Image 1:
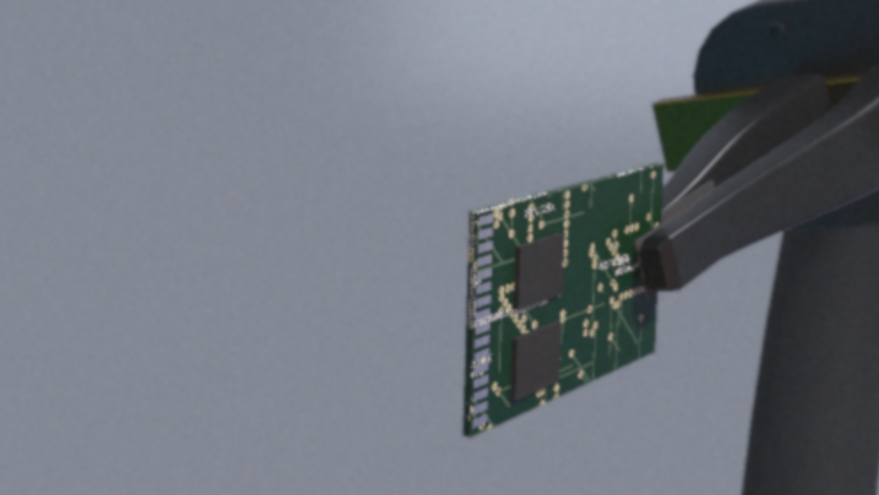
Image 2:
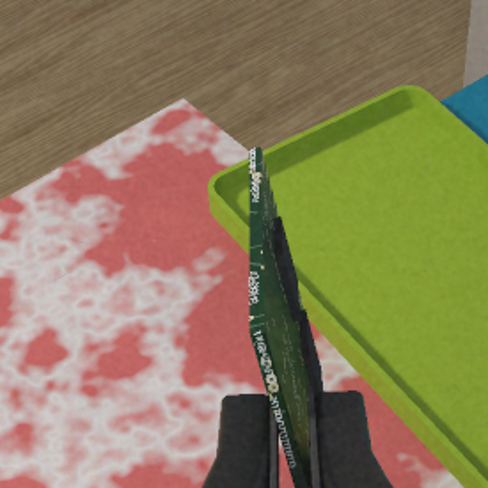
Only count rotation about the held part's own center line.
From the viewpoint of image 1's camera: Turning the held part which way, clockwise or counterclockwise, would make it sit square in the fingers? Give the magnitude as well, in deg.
counterclockwise, 12°
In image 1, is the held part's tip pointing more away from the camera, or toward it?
toward
